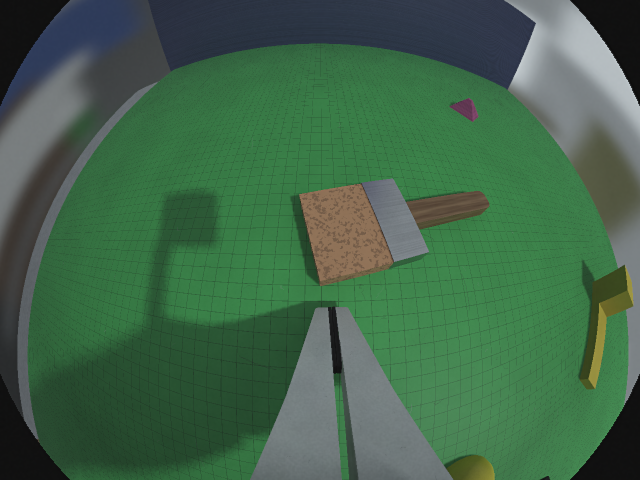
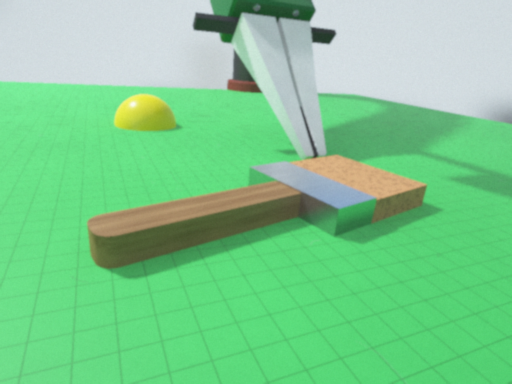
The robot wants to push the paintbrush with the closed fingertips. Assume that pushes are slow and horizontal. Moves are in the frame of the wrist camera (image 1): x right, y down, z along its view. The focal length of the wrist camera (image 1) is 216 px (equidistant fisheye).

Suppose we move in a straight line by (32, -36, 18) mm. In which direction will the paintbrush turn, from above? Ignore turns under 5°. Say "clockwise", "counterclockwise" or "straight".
clockwise

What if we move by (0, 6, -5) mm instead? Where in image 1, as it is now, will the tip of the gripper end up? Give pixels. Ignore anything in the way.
(331, 323)
